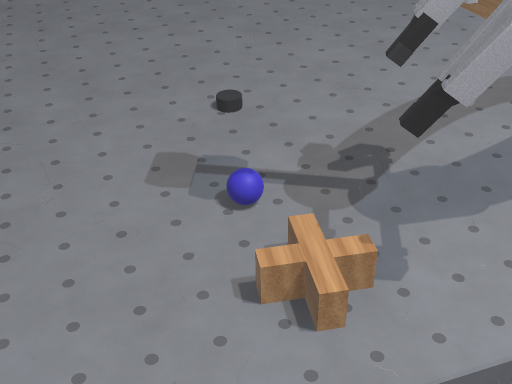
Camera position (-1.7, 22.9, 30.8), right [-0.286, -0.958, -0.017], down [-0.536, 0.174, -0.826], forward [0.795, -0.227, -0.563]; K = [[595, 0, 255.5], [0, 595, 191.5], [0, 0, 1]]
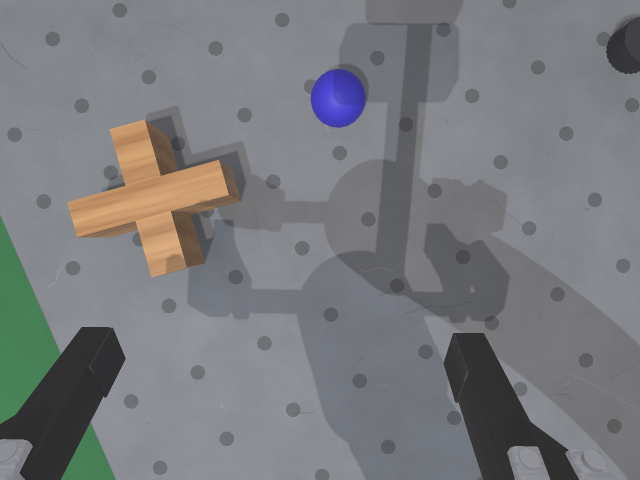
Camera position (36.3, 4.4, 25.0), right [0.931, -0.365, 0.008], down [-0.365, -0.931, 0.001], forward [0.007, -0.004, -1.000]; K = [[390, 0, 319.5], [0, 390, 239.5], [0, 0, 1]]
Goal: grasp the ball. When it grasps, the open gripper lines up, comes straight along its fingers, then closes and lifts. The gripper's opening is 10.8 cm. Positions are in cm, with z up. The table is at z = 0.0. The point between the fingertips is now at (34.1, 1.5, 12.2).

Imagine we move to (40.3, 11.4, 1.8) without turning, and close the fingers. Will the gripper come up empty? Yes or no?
No
